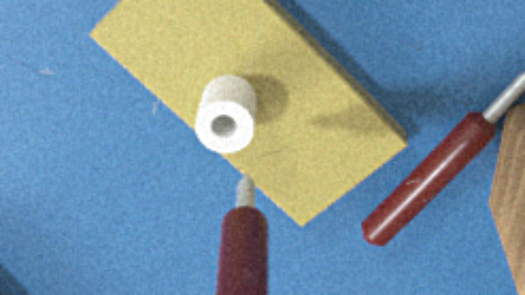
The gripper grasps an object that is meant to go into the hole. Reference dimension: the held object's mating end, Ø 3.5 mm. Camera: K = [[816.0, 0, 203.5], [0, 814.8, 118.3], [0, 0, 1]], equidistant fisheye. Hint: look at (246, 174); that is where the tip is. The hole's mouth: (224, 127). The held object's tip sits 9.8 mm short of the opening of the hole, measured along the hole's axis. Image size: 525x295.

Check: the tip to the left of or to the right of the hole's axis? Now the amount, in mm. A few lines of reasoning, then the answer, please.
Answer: Tip at (246, 174), hole at (224, 127)
Gap along the axis ≈ 9.8 mm
Pushed straight in, it lands at (249, 150)
Its miss has a component of 28.4 px to the right
Scale that way ≈ 4.8 px/mm
Offset = 28.4 / 4.8 = 5.9 mm
Answer: 5.9 mm right
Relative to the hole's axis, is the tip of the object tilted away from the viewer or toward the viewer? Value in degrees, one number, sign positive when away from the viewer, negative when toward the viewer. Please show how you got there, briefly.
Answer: Tip at (246, 174)
30 mm back along its center line: (243, 258)
If it were straight, that would be at (235, 264)
The difference has a component of 7.0 px toward the viewer
At about 4.74 px/mm, that's 7.0 / 4.74 = 1.5 mm
Its rear end leans asin(1.5 / 30) = 3° that way, so its tip points away from the viewer
Answer: +3
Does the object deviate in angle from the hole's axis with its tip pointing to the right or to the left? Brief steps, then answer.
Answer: Tip at (246, 174)
30 mm back along its center line: (243, 258)
If it were straight, that would be at (235, 264)
The difference has a component of 6.8 px to the right
At about 5.97 px/mm, that's 6.8 / 5.97 = 1.1 mm
Its rear end leans asin(1.1 / 30) = 2° that way, so its tip points to the left
Answer: left
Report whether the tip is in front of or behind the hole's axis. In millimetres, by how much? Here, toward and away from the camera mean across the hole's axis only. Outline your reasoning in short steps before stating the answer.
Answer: Tip at (246, 174), hole at (224, 127)
Gap along the axis ≈ 9.8 mm
Pushed straight in, it lands at (249, 150)
Its miss has a component of 18.8 px away from the viewer
Scale that way ≈ 4.21 px/mm
Offset = 18.8 / 4.21 = 4.5 mm
Answer: 4.5 mm behind
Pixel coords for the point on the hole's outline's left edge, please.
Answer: (211, 125)
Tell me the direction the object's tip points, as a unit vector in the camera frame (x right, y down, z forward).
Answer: [0.06, -0.41, 0.91]
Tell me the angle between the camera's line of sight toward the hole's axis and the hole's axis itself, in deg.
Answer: 28
